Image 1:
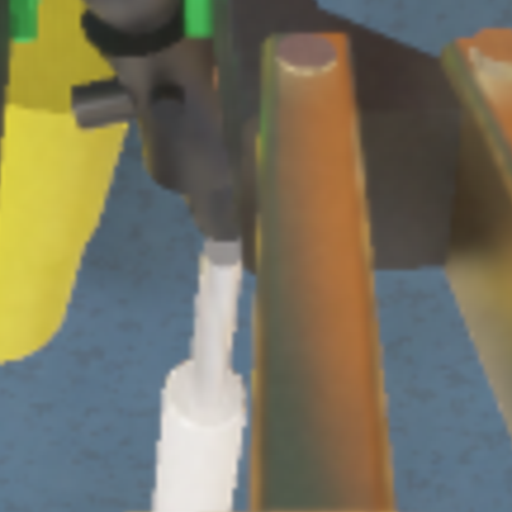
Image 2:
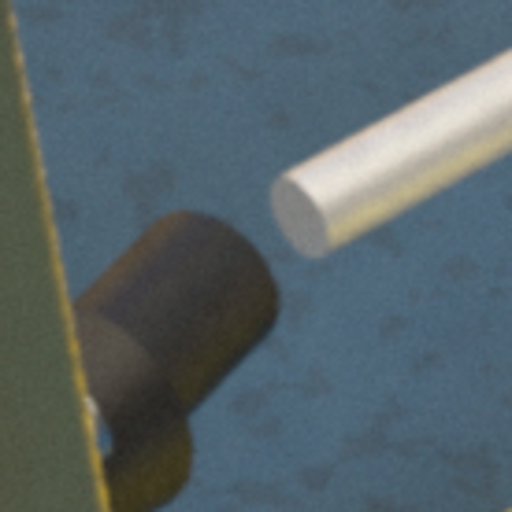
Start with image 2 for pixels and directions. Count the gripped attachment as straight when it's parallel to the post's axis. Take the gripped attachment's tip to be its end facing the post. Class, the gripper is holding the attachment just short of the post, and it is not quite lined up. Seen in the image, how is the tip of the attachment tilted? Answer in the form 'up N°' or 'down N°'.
up 12°

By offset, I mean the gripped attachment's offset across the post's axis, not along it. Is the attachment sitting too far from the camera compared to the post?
Yes

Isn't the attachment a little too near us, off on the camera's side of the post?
No

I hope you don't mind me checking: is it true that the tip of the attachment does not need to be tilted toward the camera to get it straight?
No

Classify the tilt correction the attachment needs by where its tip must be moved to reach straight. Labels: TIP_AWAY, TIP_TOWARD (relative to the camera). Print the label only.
TIP_TOWARD

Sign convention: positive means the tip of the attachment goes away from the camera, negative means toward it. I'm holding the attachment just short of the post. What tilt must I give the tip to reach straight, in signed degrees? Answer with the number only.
-15
